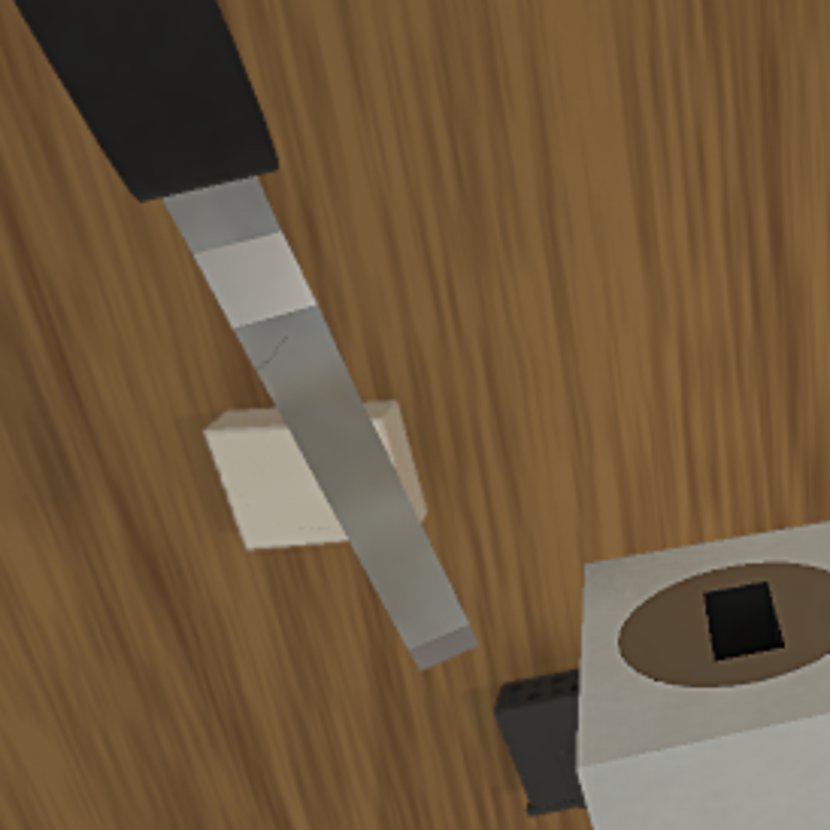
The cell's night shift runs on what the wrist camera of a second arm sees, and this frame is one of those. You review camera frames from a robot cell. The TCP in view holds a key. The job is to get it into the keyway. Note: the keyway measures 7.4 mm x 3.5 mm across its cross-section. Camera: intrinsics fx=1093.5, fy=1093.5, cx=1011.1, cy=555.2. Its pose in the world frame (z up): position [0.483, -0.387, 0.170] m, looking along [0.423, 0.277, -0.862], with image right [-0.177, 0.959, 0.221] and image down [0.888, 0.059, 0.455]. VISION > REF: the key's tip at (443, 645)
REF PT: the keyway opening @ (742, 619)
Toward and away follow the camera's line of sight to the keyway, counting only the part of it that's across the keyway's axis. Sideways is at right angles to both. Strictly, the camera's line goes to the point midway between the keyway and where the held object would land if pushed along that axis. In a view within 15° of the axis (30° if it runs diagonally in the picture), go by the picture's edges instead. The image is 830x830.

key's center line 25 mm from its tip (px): (196, 162)
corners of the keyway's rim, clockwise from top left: (703, 593), (767, 581), (785, 648), (714, 662)
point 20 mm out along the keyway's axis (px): (672, 234)
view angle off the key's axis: 47°
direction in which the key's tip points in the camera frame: [-0.03, 0.71, 0.70]
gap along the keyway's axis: 1.2 mm
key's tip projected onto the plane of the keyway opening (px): (449, 665)

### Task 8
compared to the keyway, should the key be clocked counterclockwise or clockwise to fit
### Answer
clockwise

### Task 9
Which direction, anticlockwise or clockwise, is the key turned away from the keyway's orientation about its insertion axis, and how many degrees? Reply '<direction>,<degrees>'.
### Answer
anticlockwise,19

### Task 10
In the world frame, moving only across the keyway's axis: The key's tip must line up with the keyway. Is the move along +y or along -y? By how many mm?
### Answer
+y, 14.1 mm

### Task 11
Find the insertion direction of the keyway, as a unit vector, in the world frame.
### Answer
[0.98, 0.22, 0.01]

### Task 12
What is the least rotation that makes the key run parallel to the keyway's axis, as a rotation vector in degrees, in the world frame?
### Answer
[4, -17, 0]

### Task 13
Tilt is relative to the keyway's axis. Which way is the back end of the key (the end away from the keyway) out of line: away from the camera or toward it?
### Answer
Toward it

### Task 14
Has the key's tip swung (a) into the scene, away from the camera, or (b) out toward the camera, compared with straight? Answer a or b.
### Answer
a
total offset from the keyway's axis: 14.5 mm
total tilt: 17°
